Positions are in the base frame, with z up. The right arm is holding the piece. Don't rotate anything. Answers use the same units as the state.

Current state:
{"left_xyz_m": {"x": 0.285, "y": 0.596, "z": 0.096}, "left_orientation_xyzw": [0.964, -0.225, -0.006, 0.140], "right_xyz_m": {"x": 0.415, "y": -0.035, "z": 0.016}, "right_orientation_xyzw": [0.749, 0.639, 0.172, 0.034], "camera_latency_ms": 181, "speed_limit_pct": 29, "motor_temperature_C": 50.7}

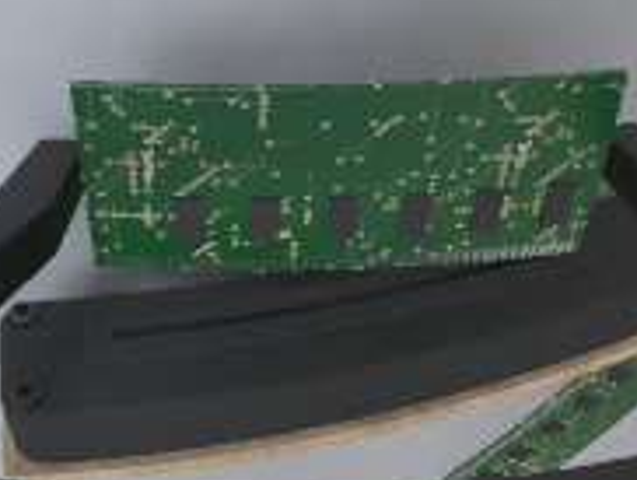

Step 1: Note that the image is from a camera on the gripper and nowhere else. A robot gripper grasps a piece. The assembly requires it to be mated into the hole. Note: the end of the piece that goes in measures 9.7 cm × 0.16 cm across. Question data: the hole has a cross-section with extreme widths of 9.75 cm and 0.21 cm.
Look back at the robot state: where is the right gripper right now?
{"x": 0.415, "y": -0.035, "z": 0.016}
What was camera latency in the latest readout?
181 ms
